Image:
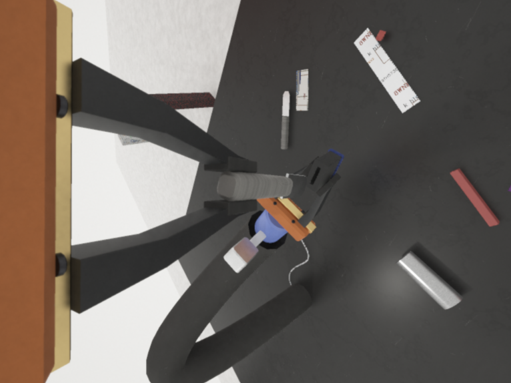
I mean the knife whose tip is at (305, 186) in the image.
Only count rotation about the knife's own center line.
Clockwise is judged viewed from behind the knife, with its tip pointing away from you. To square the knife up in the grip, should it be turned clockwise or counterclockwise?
Counterclockwise
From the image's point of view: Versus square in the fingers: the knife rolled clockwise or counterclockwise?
Clockwise
